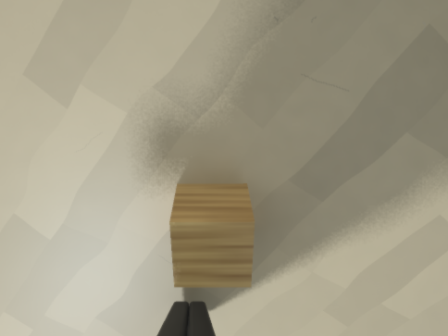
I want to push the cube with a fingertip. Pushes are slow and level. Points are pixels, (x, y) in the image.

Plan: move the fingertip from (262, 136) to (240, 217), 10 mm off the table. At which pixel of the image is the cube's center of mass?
(212, 233)

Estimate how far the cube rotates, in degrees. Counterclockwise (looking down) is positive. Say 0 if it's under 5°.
-28
